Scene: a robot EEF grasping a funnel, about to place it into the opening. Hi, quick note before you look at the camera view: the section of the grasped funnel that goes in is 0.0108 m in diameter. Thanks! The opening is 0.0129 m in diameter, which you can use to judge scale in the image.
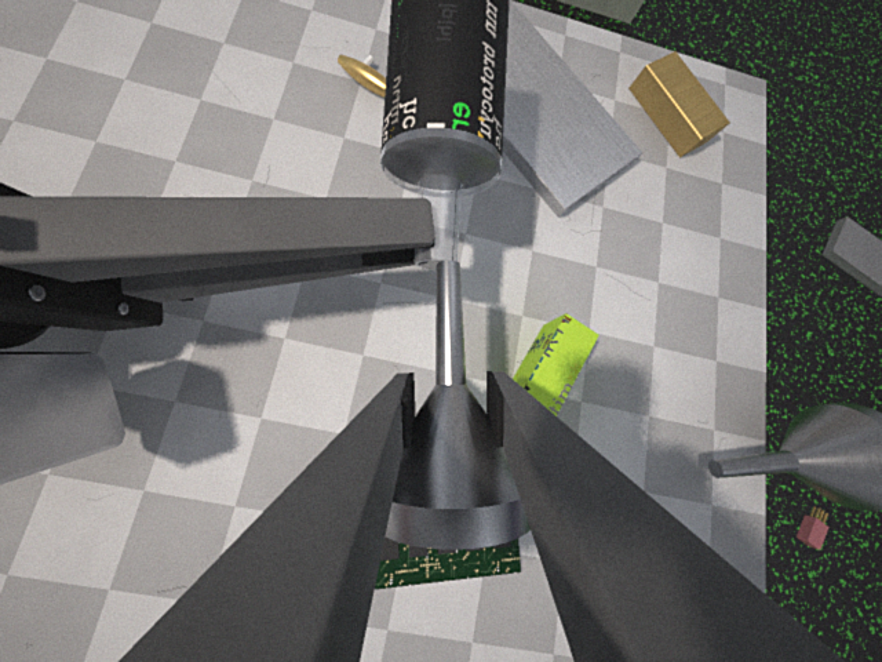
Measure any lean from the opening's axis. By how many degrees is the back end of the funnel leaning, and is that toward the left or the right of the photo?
4°, toward the right.
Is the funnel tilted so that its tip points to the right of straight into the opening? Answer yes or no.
no
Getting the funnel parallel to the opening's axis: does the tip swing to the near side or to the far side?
Near side
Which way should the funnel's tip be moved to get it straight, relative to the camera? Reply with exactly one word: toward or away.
toward
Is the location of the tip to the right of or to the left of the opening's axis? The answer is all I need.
Right
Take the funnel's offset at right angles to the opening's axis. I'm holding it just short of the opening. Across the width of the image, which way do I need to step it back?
To the left.
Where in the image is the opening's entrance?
(435, 265)
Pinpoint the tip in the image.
(448, 264)
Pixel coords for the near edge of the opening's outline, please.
(435, 260)
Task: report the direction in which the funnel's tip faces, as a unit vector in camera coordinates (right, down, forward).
[-0.02, -0.99, 0.13]
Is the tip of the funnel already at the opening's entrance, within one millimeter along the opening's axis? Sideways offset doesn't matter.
Yes
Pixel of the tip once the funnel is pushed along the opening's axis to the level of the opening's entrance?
(448, 262)
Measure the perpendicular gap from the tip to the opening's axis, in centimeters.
0.68
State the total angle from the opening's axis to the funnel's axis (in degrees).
5
